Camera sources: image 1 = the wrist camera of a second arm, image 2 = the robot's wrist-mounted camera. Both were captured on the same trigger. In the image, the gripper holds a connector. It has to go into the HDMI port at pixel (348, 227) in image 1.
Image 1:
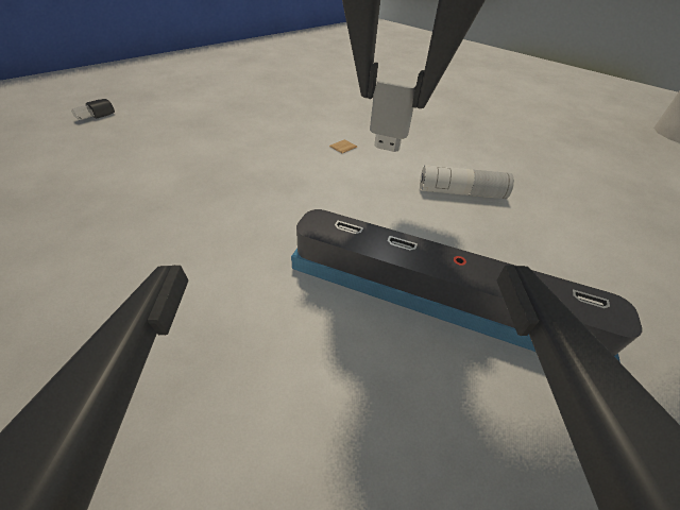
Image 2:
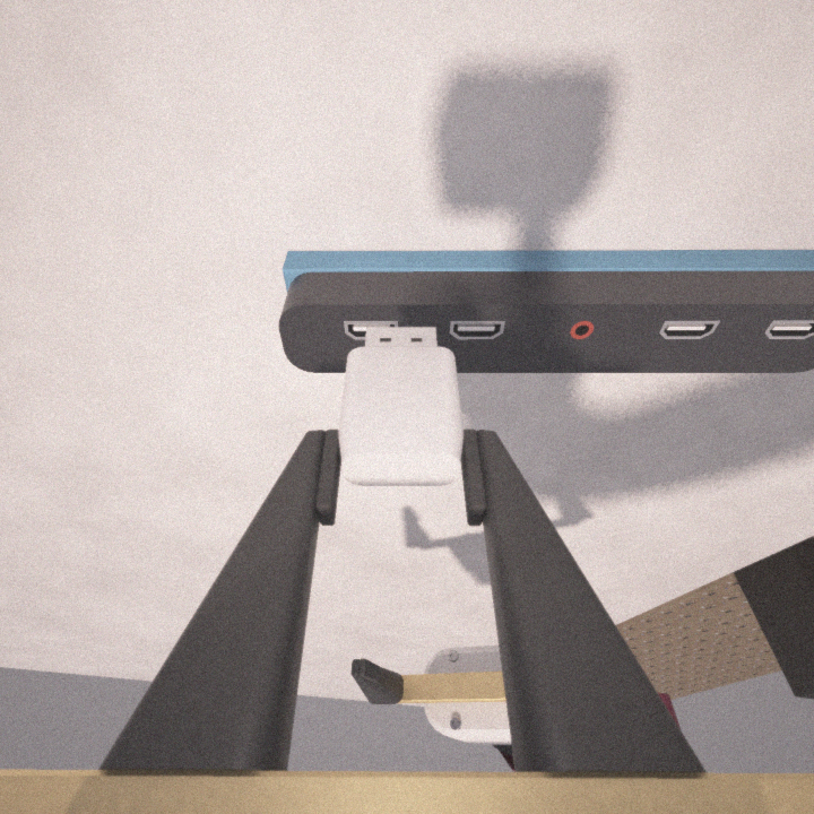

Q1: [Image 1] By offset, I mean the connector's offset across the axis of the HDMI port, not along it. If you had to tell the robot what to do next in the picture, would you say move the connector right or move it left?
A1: I'd say move it left.
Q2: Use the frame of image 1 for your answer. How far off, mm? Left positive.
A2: -16.0 mm
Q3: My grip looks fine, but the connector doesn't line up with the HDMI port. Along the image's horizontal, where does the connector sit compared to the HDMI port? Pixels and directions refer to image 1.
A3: To the right of it.
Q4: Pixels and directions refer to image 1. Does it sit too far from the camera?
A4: Yes.
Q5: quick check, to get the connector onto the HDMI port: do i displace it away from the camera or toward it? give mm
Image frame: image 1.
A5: toward the camera, 25.0 mm
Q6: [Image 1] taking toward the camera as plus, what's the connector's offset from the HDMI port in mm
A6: -25.0 mm
